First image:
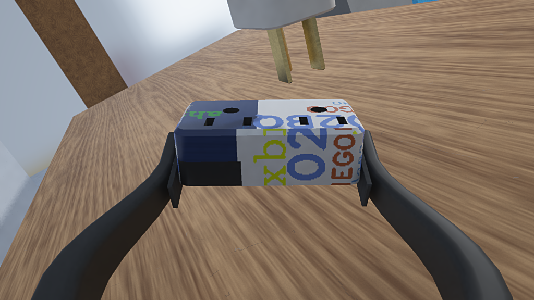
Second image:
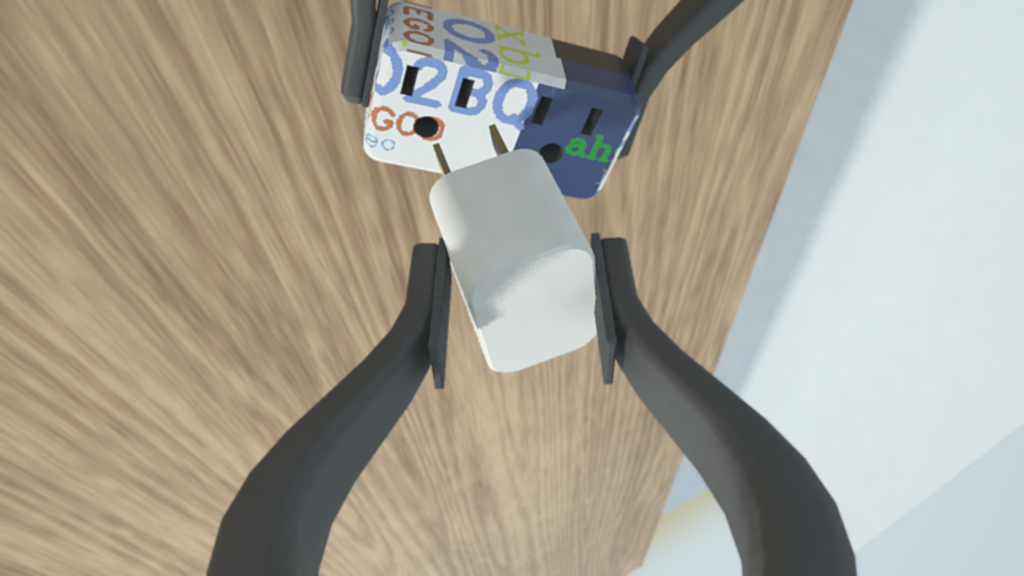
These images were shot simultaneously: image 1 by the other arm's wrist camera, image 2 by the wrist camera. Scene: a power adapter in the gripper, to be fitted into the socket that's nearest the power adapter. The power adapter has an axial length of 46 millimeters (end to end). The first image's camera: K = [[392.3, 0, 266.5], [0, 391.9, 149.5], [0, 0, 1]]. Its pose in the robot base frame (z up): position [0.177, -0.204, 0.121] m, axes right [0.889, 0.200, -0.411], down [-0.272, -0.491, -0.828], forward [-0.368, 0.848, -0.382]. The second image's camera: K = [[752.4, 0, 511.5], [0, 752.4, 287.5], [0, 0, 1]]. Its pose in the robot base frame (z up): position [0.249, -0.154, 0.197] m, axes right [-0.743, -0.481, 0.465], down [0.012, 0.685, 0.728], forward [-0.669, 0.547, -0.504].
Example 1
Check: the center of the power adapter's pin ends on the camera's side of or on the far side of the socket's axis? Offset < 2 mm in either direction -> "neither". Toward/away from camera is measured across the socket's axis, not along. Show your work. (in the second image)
The second image: leading end at [470, 160], socket at [432, 106]
The first image: leading end at [294, 73], socket at [320, 115]
Let g be the gap along the axis, d the offset away from the second image's camera, and s the offset to the right in the second image
s ≈ 7.8 mm
In the second image it looks 12.0 mm out along the axis: 0.55 g + 0.84 d - 0.03 s = 12.0
In the first image it looks 13.6 mm out along the axis: 0.94 g + 0.31 d - 0.15 s = 13.6
Solving: g = 13.9 mm, d = 5.5 mm
Final answer: far side
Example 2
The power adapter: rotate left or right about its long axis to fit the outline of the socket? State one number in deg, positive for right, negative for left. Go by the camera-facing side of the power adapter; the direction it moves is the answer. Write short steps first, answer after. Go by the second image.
Across its leading end, its midline runs from [440, 171] to [500, 150]
Matched to the socket, that would run from [440, 159] to [499, 162]
So it's rolled about 27° left
Final answer: 27
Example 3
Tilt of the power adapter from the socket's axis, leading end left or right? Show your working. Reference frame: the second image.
Leading end at [470, 160]
30 mm back along its center line: [513, 256]
If it were straight, that would be at [479, 254]
The difference has a component of 34.4 px right
At about 5.05 px/mm, that's 34.4 / 5.05 = 6.8 mm
Its tail end leans asin(6.8 / 30) = 13° that way, so its leading end points left
Final answer: left
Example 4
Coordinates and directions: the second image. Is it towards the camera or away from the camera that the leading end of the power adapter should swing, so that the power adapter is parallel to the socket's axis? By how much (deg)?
4° away
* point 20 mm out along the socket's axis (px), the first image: [323, 57]
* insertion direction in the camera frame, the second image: [-0.09, -0.73, 0.68]
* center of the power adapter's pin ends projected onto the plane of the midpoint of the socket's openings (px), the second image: [467, 124]
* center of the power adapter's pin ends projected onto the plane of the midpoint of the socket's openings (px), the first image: [293, 112]
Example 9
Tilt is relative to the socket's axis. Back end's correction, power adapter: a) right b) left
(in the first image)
a
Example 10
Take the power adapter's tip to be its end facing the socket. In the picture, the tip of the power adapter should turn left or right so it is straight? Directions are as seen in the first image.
left
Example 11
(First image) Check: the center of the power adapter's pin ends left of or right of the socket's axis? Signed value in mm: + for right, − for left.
-9.4
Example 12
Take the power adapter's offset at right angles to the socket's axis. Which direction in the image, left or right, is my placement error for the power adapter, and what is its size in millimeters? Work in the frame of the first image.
Left, 9.4 mm
